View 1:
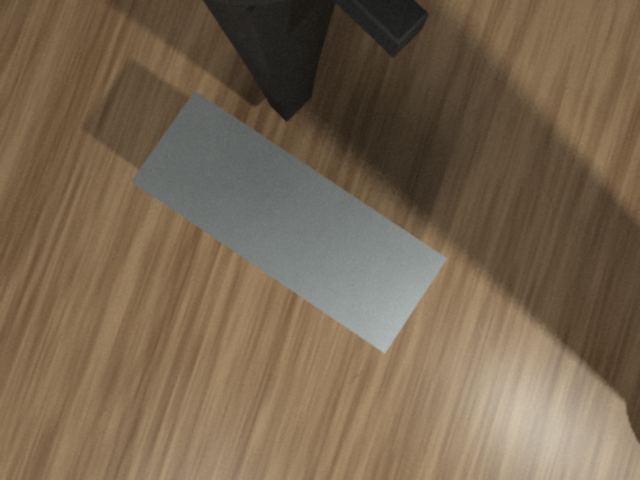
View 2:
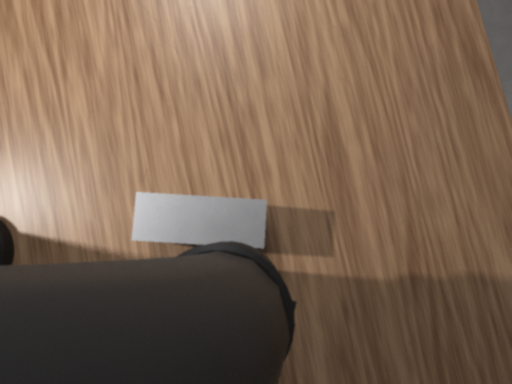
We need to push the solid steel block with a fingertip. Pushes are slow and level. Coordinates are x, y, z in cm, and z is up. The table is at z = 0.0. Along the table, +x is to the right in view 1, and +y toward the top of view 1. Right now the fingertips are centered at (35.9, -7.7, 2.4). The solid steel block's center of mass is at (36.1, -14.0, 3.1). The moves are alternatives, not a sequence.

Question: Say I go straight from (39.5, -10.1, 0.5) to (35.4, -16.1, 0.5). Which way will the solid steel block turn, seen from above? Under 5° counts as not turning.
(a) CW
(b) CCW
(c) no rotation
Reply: a

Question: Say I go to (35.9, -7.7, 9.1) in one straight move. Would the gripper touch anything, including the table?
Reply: No.

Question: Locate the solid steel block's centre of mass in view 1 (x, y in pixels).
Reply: (293, 226)
